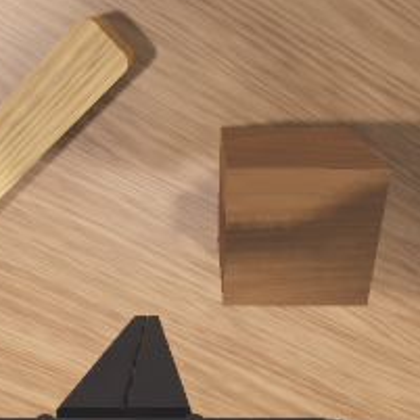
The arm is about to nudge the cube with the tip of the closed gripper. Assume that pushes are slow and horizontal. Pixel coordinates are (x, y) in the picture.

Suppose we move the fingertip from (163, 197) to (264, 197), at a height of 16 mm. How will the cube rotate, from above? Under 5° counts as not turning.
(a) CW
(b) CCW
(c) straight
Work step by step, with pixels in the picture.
In the picture, it goes mostly right.
The center of mass is at (289, 210). Projected to the push's height, it's at (284, 198).
The push's line passes through the center of mass.
Pushing right, through the center of mass, slides it with almost no turn.
Answer: c
